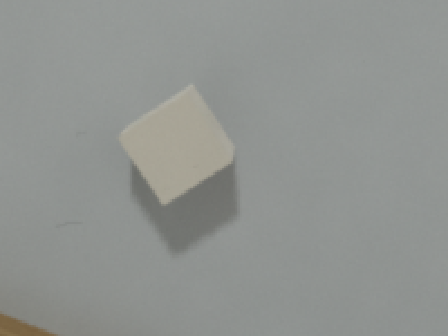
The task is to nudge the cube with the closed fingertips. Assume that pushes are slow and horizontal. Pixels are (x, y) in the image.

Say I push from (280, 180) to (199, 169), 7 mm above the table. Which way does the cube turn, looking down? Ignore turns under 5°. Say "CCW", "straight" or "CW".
CW
